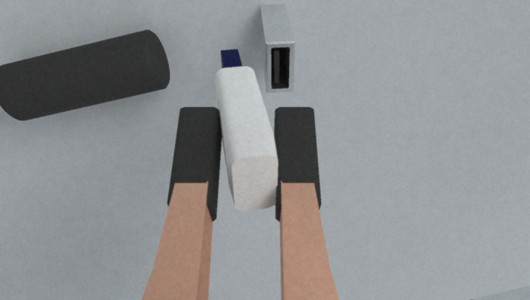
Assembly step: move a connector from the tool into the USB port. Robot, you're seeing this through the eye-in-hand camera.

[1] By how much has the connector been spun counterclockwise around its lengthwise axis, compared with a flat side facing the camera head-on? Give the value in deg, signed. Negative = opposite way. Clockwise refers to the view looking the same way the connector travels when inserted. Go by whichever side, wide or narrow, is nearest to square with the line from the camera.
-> -7.6

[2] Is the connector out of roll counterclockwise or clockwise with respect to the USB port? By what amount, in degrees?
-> 1.1° clockwise

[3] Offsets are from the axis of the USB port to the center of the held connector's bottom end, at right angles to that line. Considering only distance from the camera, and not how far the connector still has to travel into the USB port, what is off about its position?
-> It is too close to the camera

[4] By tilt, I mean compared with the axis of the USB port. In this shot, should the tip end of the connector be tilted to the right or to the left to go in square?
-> It should be tilted to the right.

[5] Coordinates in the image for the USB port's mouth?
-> x=280, y=68

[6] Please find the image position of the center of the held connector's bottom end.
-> x=230, y=70

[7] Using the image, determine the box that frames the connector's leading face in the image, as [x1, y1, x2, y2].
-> [220, 48, 239, 90]

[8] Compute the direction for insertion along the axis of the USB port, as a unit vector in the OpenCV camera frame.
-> [-0.06, -0.66, 0.75]

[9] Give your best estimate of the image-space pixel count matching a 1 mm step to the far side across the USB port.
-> 3.3

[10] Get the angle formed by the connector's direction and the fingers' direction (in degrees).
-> 20.7

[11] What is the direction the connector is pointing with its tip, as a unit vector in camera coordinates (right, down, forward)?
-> [-0.17, -0.65, 0.74]

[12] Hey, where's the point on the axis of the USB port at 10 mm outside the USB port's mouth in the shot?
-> x=284, y=89

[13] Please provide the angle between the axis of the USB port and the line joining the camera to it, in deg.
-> 29.8

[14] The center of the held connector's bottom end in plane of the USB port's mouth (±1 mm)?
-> Yes

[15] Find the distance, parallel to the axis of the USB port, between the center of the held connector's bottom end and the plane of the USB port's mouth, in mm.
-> 0.4 mm

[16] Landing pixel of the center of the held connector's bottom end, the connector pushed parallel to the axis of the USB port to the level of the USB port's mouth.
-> x=230, y=69

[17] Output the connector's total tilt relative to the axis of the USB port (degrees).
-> 6.4
